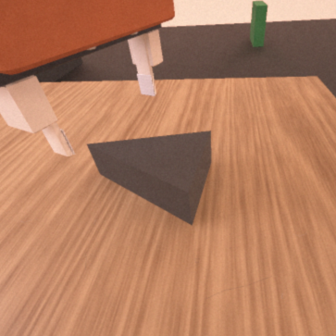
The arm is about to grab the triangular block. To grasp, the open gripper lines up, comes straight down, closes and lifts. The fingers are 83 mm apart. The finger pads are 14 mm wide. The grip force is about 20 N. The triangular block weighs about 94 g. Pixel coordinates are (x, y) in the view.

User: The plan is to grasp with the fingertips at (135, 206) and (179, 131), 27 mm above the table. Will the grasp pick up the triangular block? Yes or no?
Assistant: Yes
